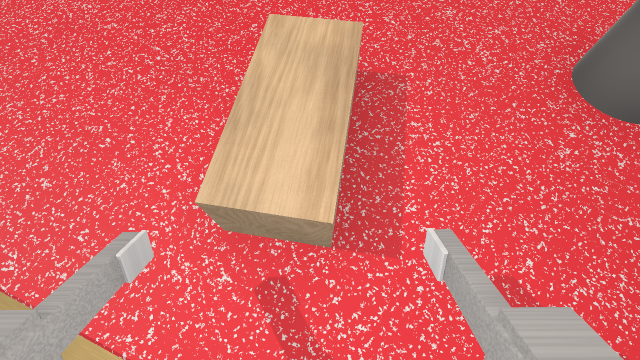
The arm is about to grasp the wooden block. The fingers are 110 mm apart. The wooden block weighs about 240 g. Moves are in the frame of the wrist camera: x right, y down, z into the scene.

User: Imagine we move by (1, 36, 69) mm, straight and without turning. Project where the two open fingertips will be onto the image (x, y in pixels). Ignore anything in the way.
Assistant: (216, 274) and (386, 273)

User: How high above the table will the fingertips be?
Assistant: -27 mm

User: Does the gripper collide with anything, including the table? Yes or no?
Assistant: Yes
